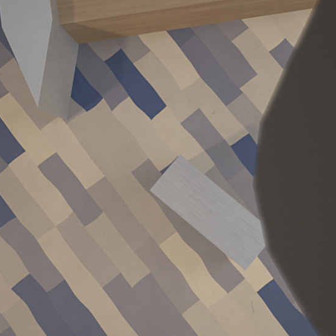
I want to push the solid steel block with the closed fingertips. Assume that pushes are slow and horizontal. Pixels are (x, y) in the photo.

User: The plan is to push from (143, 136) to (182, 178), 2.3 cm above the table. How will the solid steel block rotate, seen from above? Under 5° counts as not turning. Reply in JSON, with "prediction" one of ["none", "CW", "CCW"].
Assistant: {"prediction": "none"}
